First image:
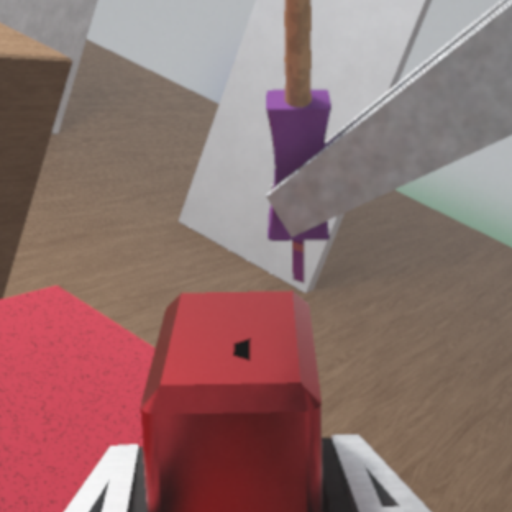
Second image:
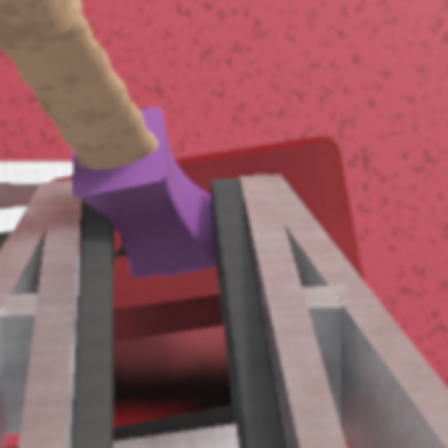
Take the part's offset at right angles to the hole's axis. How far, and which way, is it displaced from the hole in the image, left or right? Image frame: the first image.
6.1 mm right

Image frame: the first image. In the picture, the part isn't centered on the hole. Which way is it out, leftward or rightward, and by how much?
Rightward, 6.1 mm

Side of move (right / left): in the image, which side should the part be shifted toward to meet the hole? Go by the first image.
Left

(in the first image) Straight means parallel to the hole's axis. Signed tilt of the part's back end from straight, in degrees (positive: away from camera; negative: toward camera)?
-6.3°

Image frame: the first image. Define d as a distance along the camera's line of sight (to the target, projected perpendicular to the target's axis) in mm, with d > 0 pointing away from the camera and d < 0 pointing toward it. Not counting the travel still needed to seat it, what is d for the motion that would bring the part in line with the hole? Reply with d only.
-5.1
